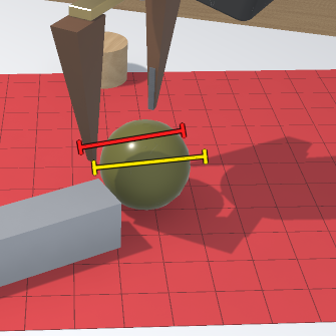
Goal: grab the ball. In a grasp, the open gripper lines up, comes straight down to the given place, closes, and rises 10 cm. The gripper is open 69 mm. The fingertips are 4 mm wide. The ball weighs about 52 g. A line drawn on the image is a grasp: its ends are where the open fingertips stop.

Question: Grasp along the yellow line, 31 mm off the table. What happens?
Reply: It's held firmly, and lifts cleanly.
